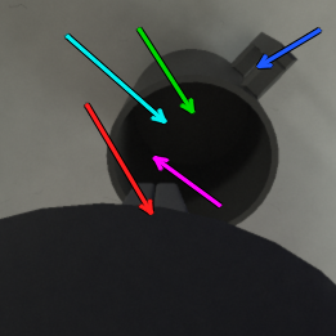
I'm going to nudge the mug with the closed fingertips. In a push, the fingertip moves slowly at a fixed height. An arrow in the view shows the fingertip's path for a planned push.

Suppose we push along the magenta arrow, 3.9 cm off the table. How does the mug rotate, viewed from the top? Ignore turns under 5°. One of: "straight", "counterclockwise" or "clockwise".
clockwise
